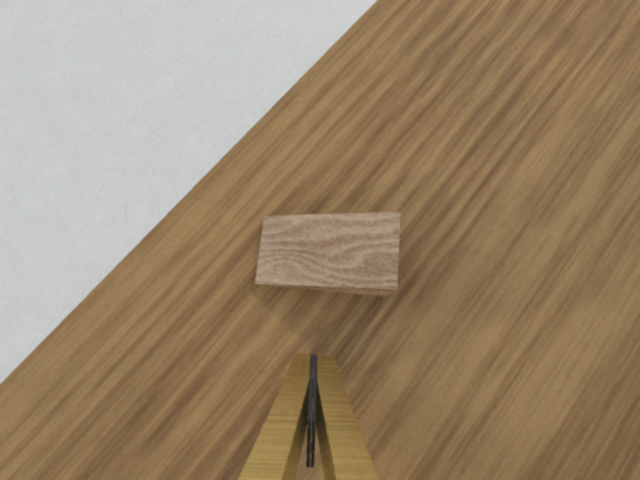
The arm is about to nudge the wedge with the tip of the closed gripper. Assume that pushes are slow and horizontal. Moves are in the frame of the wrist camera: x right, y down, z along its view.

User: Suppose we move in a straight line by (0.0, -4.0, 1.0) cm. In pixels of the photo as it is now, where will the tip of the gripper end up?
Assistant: (313, 269)

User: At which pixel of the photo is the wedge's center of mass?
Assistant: (341, 253)

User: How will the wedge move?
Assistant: It slides, and turns clockwise by about 20° (seen from above).

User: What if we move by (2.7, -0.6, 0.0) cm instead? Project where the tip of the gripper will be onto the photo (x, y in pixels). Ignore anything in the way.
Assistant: (382, 358)

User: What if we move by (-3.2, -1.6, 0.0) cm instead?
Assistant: (233, 333)

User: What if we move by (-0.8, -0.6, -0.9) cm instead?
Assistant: (291, 365)

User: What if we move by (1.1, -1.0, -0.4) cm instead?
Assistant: (341, 350)
